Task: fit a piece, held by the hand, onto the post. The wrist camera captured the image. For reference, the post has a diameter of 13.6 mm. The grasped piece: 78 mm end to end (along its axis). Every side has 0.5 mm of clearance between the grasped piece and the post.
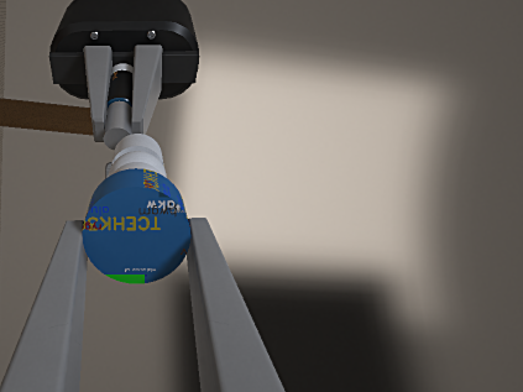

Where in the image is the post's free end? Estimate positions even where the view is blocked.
[117, 139]
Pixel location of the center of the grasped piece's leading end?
[137, 156]
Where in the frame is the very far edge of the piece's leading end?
[136, 179]
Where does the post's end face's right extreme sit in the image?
[131, 140]
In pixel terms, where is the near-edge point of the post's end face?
[117, 127]
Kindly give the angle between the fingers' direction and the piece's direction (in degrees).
26.2
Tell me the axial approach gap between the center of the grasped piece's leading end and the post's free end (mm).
7
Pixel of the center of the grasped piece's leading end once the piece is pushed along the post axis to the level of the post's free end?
[137, 147]
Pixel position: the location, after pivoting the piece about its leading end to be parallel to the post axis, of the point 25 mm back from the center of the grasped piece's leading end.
[136, 193]
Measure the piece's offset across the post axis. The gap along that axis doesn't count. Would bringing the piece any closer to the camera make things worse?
No
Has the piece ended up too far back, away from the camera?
Yes
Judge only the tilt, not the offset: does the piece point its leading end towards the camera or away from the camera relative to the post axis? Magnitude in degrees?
21.1° away
